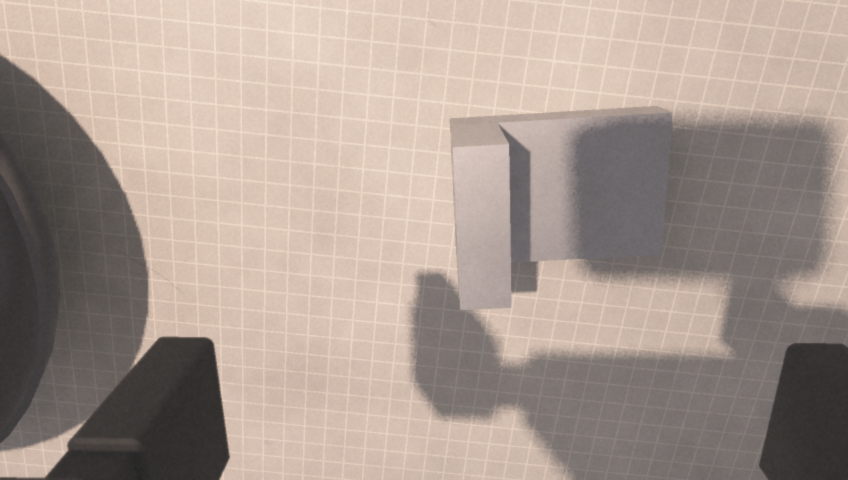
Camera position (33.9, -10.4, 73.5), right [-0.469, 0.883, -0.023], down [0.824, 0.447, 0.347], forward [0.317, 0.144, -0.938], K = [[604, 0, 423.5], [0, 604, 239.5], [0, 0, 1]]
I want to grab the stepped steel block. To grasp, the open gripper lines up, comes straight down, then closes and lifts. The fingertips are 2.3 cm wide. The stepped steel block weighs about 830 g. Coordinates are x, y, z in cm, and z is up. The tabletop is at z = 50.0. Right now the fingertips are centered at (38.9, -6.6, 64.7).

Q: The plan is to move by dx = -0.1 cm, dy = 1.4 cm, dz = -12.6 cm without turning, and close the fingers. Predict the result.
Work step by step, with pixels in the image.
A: Open fingertips: (371, 212) and (625, 214)
Their height above the table: 2.1 cm
Way in: clear.
The fingers overlap it by 3.4 cm from their tips.
Width at the pads: 1.7 cm
Once gripped, the pads press on it head-on.
Weight: about 830 g
Center of mass: (532, 194), 2.1 cm horizontally from the middle of where it's gripped
The pads can hold that.
Answer: It's held firmly, and lifts cleanly.
